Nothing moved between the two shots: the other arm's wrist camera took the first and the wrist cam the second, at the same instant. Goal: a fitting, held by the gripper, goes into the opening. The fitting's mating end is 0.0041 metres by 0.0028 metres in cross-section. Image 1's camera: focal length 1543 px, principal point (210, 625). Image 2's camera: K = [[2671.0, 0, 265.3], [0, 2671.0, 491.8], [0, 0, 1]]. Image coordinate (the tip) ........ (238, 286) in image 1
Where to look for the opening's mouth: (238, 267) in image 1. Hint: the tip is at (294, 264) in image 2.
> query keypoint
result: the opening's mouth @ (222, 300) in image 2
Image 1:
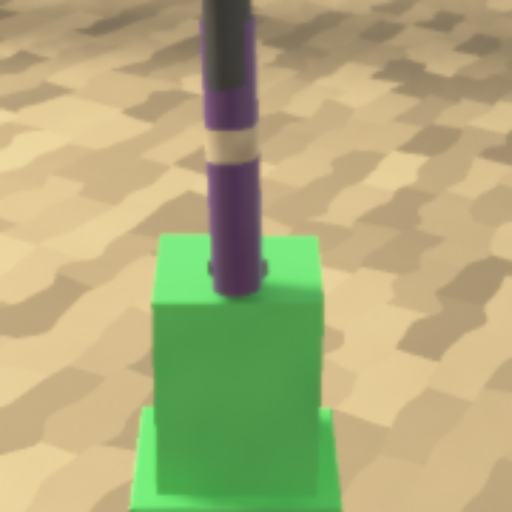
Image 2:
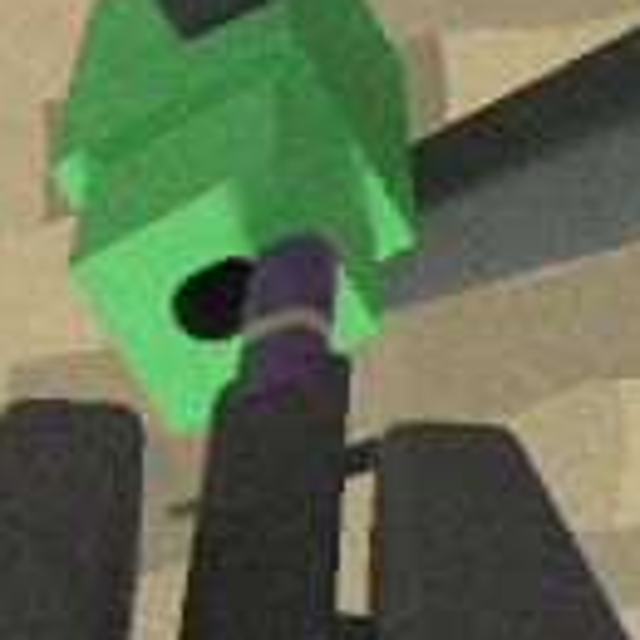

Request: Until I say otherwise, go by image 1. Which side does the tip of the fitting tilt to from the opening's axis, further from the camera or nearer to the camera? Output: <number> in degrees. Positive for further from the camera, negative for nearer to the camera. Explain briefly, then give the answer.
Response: Tip at (238, 286)
10 mm back along its center line: (230, 103)
If it were straight, that would be at (239, 106)
The difference has a component of 3.4 px further from the camera
At about 5.07 px/mm, that's 3.4 / 5.07 = 0.7 mm
Its tail end leans asin(0.7 / 10) = 4° that way, so its tip points nearer to the camera
Answer: -4
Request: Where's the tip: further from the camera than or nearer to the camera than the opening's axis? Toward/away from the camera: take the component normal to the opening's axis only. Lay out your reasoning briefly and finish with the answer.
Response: Image 1: tip at (238, 286), opening at (238, 267)
Image 2: tip at (294, 264), opening at (222, 300)
Let g be the gap along the axis, d the offset away from image 1's camera, and s the offset to the right in image 1
s ≈ 0.0 mm
In image 1 it looks -1.1 mm out along the axis: 0.94 g + 0.35 d = -1.1
In image 2 it looks 3.1 mm across the axis (right is positive): -0.81 d - 0.59 s = 3.1
Solving: g = 0.3 mm, d = -3.8 mm
Answer: Nearer
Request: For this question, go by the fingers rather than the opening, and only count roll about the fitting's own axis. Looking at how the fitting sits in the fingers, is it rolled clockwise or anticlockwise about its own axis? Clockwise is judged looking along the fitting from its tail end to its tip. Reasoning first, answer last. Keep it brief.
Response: Across its tip, its midline runs from (214, 286) to (262, 286)
Square in the fingers, that would run from (218, 283) to (258, 289)
So it's rolled about 26° anticlockwise
Answer: Anticlockwise
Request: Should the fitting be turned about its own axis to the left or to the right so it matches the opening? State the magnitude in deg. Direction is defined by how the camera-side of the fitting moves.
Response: Right, 7 degrees
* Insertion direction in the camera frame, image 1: [0.00, 0.83, 0.55]
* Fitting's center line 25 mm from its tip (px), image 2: (262, 561)
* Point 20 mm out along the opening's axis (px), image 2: (203, 499)
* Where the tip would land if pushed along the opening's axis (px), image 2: (294, 261)
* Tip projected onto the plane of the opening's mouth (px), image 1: (238, 291)
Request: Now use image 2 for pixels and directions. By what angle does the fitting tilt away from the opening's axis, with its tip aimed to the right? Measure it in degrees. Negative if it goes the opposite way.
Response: 2
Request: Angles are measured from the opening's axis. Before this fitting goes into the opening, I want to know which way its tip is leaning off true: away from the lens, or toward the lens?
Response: Toward the lens
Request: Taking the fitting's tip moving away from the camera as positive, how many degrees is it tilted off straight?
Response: -4°
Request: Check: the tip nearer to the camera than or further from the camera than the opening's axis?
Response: Nearer
